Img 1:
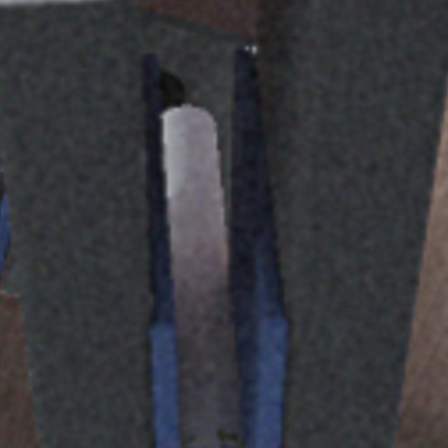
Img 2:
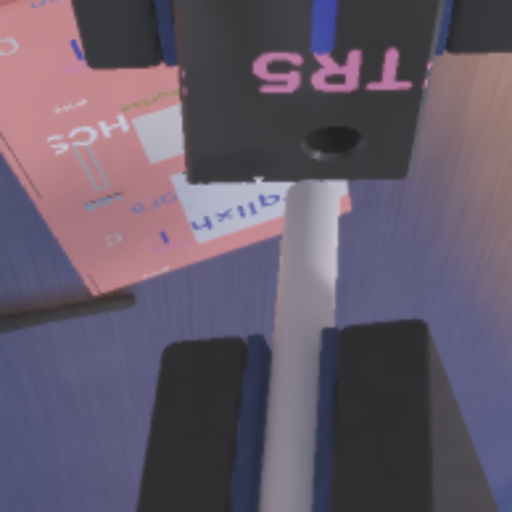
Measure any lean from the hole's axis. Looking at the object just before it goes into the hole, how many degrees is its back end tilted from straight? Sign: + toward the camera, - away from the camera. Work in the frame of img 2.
+11°

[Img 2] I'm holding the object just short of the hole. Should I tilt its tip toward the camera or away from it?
Toward the camera.

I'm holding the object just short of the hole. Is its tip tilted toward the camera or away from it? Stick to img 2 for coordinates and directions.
Away from the camera.

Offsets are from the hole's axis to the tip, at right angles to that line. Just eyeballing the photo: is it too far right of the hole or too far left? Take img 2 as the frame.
It's too far left.

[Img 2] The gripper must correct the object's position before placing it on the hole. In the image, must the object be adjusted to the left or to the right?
To the right

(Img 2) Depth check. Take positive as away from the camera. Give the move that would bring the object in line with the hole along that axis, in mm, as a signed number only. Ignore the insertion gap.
-0.9

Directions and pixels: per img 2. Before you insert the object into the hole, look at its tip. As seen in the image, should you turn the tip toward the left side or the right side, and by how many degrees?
The left side, 6 degrees
